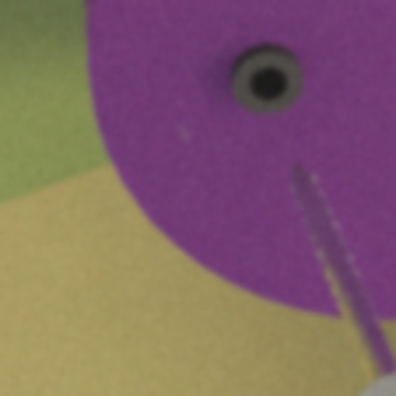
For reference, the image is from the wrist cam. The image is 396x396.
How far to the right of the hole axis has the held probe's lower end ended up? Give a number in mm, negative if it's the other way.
1.0
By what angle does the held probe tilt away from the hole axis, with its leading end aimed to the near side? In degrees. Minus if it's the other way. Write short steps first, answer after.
If it were straight, the held probe would be seen about 35° from end-on
It's seen about 28° from end-on
Its tail end leans 35 - 28 = 7° to the near side, so its leading end points to the far side
Final answer: -7
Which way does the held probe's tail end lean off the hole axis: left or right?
Right
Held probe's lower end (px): x=295, y=165
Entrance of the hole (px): x=268, y=84
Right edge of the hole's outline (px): x=287, y=80
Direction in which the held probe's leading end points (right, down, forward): [-0.12, -0.20, 0.97]
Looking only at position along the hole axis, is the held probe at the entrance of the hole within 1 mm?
No
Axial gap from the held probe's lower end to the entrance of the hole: 14.8 mm
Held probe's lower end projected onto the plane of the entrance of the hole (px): x=276, y=75
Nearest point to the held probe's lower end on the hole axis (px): x=286, y=174
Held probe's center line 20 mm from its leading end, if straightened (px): x=326, y=310
